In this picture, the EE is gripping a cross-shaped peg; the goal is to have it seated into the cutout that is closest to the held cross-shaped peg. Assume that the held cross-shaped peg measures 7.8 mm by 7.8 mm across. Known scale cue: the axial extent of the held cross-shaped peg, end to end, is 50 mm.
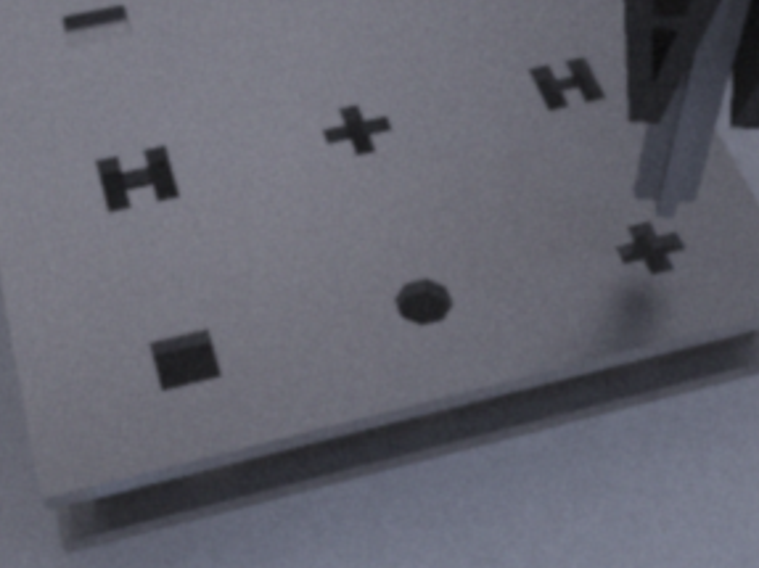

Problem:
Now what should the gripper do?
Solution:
Roll the cross-shaped peg 21° anticlockwise, as seen from its top. Then slide it straight in.
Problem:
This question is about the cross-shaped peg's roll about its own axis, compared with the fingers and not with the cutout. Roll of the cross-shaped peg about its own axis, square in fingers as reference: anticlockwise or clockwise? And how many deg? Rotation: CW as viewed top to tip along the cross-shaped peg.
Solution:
0°
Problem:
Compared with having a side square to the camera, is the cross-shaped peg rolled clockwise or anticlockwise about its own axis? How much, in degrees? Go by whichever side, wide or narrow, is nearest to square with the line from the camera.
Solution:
anticlockwise, 12°
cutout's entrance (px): (650, 247)
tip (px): (664, 194)
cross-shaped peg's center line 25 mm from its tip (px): (699, 47)
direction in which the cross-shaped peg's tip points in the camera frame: [0.01, 0.53, 0.85]
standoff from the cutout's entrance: 0.011 m
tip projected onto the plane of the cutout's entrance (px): (650, 248)
